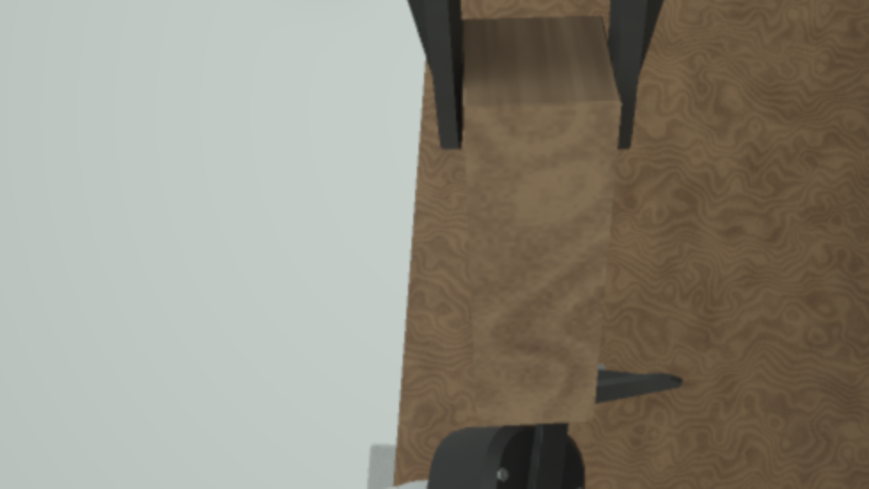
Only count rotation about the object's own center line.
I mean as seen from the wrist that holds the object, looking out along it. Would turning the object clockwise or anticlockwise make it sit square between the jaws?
clockwise
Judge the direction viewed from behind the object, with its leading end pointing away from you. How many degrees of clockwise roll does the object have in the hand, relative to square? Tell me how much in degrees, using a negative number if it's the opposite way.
-4.0
